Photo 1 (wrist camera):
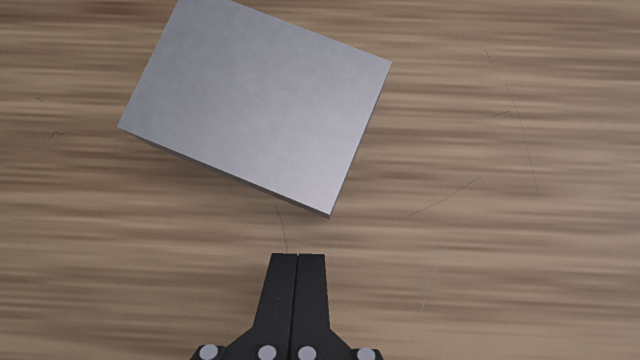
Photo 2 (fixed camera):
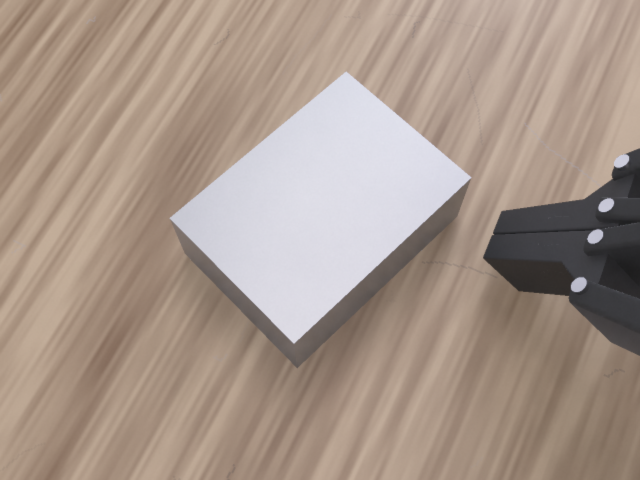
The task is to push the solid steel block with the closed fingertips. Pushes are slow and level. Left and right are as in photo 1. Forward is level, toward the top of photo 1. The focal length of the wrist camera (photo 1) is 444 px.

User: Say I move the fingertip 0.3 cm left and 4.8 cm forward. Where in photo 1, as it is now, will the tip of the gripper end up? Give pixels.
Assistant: [291, 140]

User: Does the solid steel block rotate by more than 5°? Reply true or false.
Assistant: true

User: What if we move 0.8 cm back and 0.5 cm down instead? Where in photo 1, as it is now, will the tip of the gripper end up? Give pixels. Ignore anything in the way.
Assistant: [299, 297]

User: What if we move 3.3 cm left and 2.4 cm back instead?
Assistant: [201, 348]

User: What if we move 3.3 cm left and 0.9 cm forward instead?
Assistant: [205, 249]

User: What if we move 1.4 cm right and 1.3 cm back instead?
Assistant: [340, 314]
